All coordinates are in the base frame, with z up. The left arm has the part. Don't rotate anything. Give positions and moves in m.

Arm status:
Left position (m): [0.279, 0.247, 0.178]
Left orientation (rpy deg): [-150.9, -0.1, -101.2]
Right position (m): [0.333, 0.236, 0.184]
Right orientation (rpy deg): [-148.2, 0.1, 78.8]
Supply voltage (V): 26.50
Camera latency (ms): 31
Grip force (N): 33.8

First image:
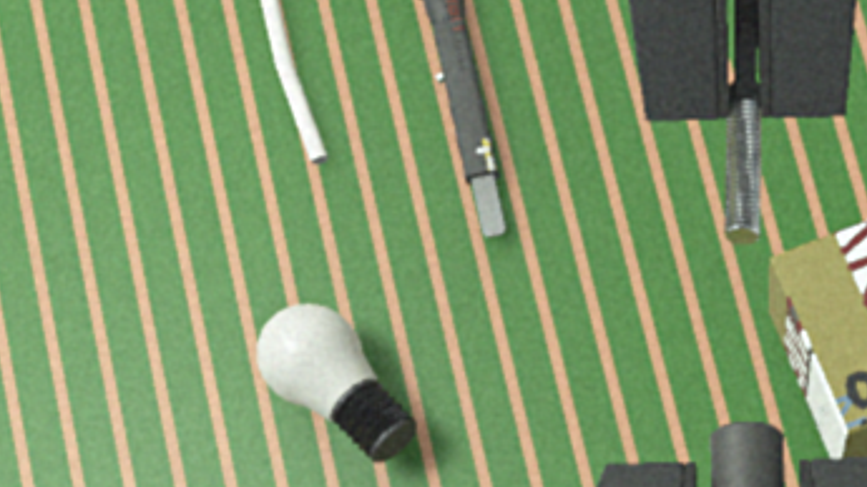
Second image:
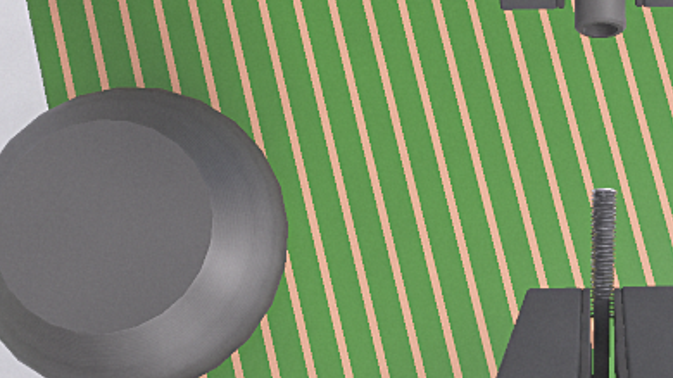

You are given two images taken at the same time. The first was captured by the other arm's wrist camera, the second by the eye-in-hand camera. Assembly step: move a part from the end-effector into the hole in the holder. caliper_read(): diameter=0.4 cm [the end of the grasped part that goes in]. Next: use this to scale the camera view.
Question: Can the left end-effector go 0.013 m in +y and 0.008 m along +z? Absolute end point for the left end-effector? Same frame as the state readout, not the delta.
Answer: [0.279, 0.260, 0.186]
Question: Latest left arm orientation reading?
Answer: [-150.9, -0.1, -101.2]
